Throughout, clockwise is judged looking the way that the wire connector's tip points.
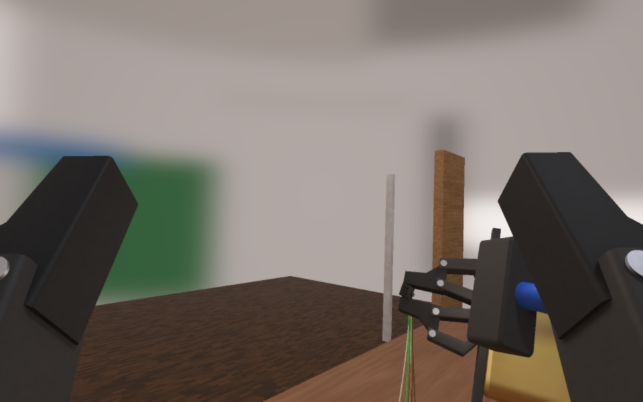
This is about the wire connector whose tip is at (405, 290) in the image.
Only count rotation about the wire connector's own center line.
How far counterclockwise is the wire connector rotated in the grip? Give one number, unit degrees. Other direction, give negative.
+8
